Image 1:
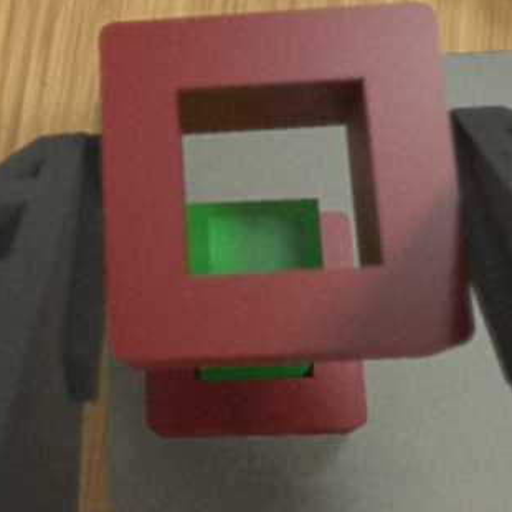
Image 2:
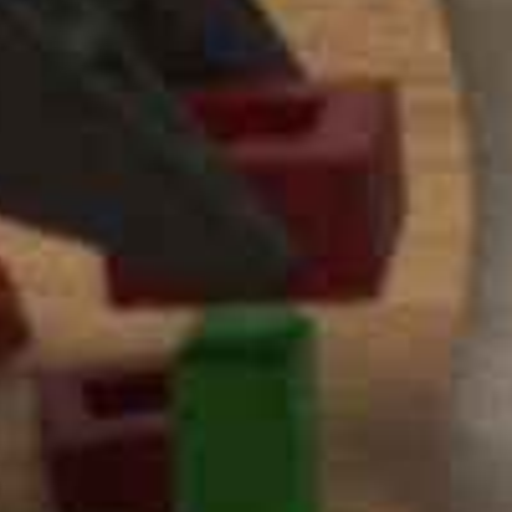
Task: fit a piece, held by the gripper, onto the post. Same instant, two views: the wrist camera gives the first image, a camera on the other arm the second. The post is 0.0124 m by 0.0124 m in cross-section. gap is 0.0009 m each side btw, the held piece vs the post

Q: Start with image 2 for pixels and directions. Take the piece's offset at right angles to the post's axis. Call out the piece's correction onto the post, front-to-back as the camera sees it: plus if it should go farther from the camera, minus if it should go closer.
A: +1.7 mm
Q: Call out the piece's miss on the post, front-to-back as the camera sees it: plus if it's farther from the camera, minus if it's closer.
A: -1.7 mm
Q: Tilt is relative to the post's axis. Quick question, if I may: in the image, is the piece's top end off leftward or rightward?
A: It is off 3.2° leftward.
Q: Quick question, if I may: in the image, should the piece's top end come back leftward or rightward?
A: It should come back 3.2° rightward.
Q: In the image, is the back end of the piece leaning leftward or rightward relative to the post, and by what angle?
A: Leftward, 3.2°
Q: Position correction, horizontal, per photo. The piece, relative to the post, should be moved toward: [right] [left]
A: Left
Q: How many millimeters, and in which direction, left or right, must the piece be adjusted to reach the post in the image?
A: 2.6 mm, left
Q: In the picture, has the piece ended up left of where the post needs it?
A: No
